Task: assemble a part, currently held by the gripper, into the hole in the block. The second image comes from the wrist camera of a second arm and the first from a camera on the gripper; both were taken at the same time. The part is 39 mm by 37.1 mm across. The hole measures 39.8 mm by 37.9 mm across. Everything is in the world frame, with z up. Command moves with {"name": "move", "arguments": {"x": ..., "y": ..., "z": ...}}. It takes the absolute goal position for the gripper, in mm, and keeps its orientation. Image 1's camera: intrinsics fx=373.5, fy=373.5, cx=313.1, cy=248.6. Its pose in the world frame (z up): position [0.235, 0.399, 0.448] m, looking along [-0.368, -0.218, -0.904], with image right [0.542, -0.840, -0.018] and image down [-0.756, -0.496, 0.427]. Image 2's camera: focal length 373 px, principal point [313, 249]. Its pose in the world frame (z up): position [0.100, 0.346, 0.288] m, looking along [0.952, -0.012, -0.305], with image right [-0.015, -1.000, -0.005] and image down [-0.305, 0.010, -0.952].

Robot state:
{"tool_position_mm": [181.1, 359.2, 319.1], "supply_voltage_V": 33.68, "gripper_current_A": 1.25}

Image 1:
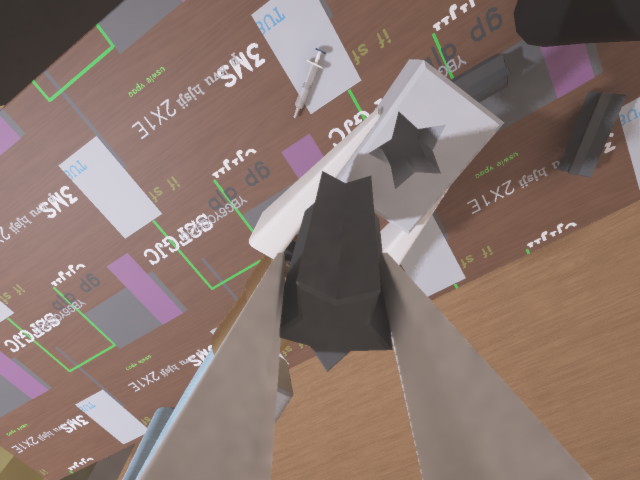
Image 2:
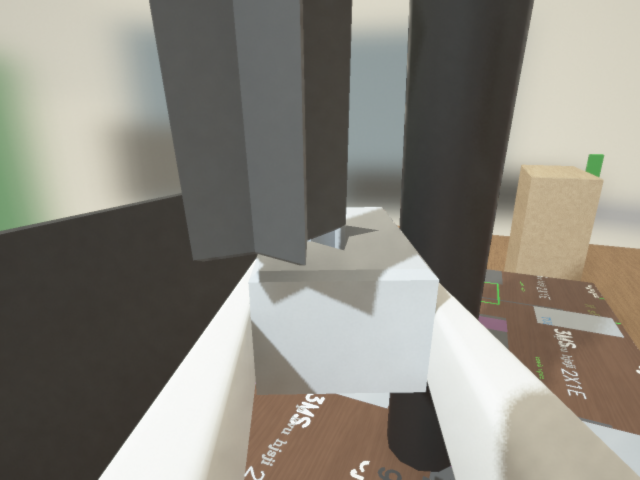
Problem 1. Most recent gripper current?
1.25 A

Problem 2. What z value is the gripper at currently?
319.1

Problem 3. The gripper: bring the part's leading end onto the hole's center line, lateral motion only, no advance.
{"name": "move", "arguments": {"x": 219.2, "y": 344.3, "z": 320.9}}
